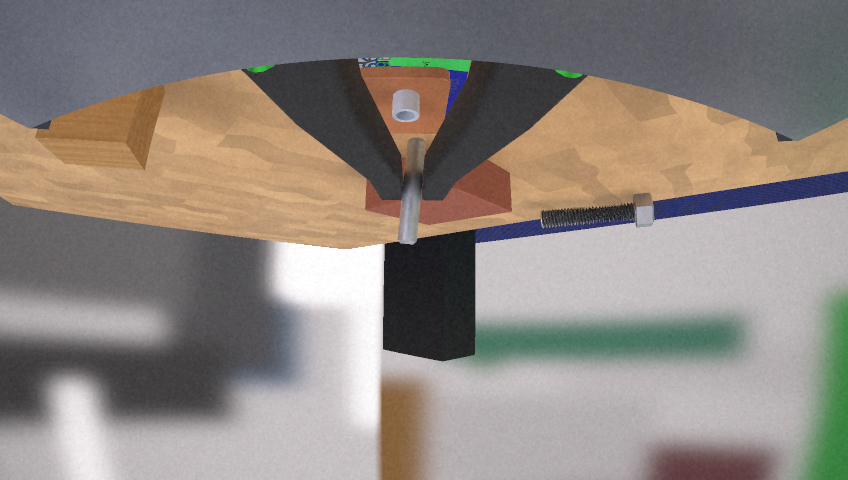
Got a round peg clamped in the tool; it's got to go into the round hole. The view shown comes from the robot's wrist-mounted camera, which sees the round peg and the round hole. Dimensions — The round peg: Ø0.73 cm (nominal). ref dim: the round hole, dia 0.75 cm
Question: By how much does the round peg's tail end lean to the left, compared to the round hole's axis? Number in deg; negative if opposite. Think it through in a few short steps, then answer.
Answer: Leading end at (417, 139)
30 mm back along its center line: (409, 215)
If it were straight, that would be at (416, 213)
The difference has a component of 6.5 px to the left
At about 2.68 px/mm, that's 6.5 / 2.68 = 2.4 mm
Its tail end leans asin(2.4 / 30) = 5° that way, so its leading end points to the right
So: 5

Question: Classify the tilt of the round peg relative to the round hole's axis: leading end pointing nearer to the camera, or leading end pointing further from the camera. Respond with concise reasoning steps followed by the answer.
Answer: If it were straight, the round peg would be seen about 65° from end-on
It's seen about 74° from end-on
Its tail end leans 74 - 65 = 9° further from the camera, so its leading end points nearer to the camera
So: nearer

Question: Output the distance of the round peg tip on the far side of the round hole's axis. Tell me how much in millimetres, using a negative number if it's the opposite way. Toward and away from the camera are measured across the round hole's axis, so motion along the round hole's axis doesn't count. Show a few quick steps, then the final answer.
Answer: Leading end at (417, 139), round hole at (405, 115)
Gap along the axis ≈ 9.5 mm
Pushed straight in, it lands at (417, 118)
Its miss has a component of 2.0 px further from the camera
Scale that way ≈ 1.2 px/mm
Offset = 2.0 / 1.2 = 1.7 mm
So: 1.7

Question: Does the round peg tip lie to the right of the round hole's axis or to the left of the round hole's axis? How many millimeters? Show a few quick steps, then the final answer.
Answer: Leading end at (417, 139), round hole at (405, 115)
Gap along the axis ≈ 9.5 mm
Pushed straight in, it lands at (417, 118)
Its miss has a component of 11.8 px to the right
Scale that way ≈ 2.52 px/mm
Offset = 11.8 / 2.52 = 4.7 mm
So: right, 4.7 mm

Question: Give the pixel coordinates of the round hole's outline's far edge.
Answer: (405, 120)

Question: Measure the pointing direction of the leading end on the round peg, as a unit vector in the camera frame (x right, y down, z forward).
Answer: [0.10, -1.00, -0.02]

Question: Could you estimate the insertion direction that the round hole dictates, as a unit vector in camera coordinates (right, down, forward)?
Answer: [0.01, -0.99, 0.15]

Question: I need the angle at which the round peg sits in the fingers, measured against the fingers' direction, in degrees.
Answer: 99 degrees

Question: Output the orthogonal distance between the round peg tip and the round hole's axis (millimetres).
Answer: 5.0 mm
